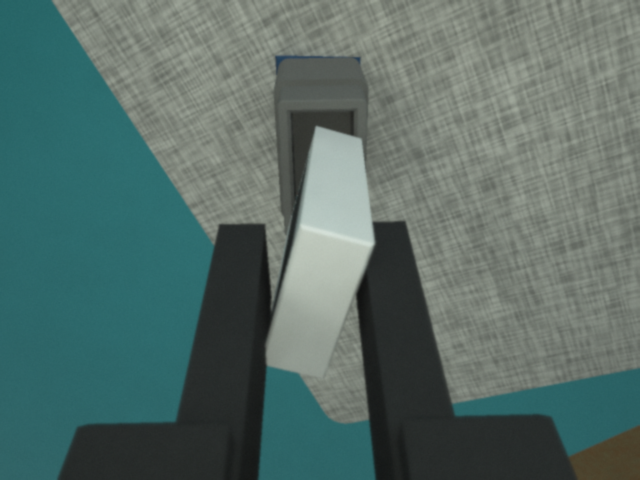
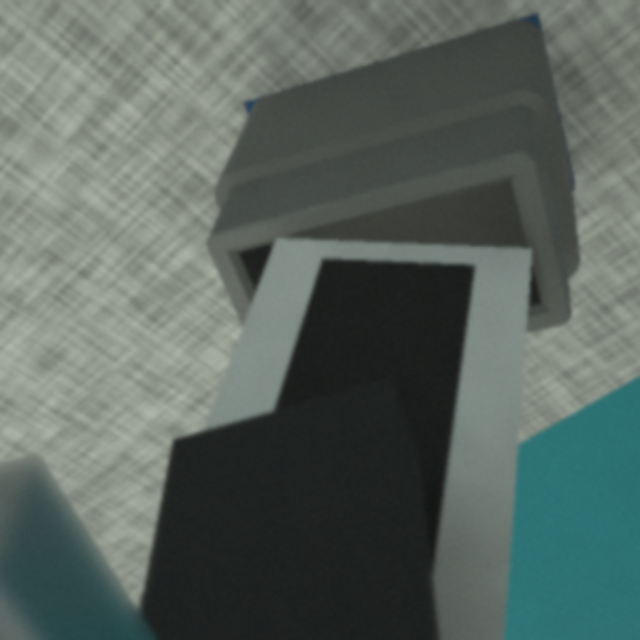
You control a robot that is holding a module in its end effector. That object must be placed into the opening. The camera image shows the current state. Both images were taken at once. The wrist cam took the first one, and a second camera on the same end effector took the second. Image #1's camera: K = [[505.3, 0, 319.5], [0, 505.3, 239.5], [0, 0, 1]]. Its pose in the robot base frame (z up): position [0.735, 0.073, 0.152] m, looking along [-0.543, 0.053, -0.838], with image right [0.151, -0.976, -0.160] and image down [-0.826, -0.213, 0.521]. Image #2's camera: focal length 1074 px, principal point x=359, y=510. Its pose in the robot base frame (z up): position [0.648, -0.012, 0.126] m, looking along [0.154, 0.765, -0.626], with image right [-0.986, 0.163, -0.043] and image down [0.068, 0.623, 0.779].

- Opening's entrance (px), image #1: x=323, y=173
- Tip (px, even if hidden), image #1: x=323, y=183
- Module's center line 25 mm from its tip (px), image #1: x=320, y=216
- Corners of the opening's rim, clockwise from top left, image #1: x=290, y=113, x=354, y=112, x=352, y=226, x=295, y=227
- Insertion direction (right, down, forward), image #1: [-0.02, -0.53, 0.85]
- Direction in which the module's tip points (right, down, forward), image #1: [0.04, -0.46, 0.88]
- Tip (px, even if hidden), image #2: x=403, y=285
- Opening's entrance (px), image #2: x=389, y=281
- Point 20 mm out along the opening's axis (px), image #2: x=377, y=359
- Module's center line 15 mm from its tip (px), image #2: x=389, y=350
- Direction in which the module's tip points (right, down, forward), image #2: [0.15, -0.71, 0.69]
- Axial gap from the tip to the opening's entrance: 2.4 mm
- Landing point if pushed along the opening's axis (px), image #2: x=404, y=277
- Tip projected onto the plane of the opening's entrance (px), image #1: x=323, y=180
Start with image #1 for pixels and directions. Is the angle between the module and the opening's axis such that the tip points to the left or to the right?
Right
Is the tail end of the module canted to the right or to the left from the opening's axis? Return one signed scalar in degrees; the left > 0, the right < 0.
3.0
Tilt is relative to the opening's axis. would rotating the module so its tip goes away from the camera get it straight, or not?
no
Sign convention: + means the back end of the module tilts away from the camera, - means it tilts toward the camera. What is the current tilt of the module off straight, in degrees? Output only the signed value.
-4.2
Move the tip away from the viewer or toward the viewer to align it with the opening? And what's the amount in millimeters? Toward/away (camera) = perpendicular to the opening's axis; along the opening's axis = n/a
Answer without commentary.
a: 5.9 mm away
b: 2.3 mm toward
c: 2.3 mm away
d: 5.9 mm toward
b
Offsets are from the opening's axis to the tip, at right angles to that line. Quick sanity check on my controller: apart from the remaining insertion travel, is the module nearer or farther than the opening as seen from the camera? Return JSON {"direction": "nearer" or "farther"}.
{"direction": "farther"}
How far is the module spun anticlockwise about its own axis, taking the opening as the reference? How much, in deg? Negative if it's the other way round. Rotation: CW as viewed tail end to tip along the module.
-16.1
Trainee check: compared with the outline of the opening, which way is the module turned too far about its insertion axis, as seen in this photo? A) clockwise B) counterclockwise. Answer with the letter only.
A
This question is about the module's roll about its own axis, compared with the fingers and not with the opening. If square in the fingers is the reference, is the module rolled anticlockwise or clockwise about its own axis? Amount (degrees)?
15.8 deg clockwise
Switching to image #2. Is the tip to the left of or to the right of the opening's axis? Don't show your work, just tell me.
Right
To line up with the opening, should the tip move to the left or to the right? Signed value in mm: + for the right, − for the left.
-2.1
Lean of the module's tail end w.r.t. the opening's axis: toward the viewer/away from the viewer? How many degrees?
4.6 deg away
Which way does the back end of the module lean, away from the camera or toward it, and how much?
Away from the camera, 4.6 degrees.
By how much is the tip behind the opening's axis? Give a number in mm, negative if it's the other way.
-1.0
